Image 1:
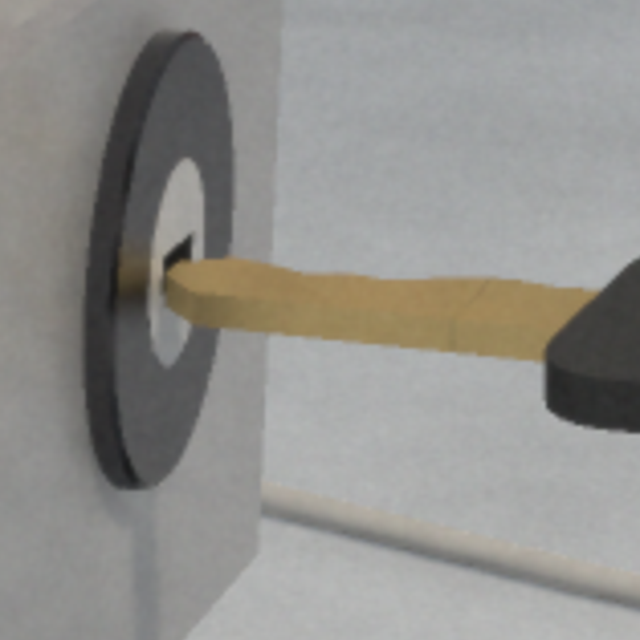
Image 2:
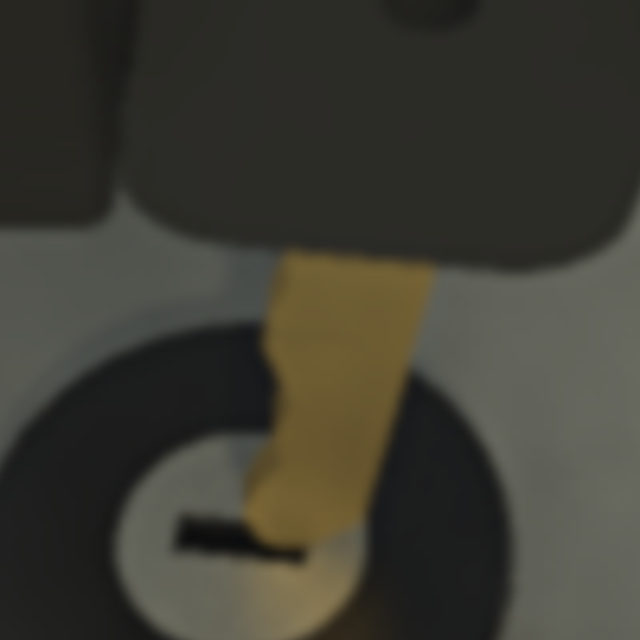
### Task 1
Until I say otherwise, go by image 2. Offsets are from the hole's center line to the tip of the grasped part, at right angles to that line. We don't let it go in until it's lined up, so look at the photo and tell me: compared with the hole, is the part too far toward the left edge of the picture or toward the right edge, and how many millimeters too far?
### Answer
Toward the right edge, 2 mm

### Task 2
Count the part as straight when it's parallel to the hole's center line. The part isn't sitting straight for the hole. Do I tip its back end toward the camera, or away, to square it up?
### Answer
Away

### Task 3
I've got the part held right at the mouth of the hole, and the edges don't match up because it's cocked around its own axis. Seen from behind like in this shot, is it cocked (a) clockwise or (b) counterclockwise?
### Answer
b

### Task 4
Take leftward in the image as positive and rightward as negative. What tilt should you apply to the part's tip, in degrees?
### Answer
-9°

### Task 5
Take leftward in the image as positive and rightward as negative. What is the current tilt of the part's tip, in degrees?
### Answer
9°
